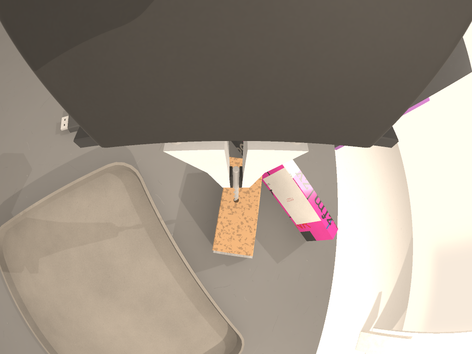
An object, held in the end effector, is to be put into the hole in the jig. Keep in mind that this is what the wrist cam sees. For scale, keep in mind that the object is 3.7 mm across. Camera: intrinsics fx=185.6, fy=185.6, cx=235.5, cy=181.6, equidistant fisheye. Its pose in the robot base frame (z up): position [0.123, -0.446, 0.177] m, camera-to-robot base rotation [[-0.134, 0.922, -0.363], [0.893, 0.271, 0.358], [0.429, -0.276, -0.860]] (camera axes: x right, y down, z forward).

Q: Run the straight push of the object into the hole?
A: Yes. It's lined up and straight, so guide it straight in.

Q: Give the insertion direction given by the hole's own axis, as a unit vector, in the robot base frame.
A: [0.01, 0.43, -0.90]

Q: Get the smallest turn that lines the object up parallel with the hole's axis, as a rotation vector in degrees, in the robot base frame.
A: [0, 0, 0]

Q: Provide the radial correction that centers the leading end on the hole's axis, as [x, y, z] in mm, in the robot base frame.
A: [0.0, 0.1, 0.1]
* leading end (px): (236, 199)
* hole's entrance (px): (236, 200)
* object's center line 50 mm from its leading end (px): (236, 172)
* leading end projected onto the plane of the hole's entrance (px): (236, 200)
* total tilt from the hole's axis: 0 degrees
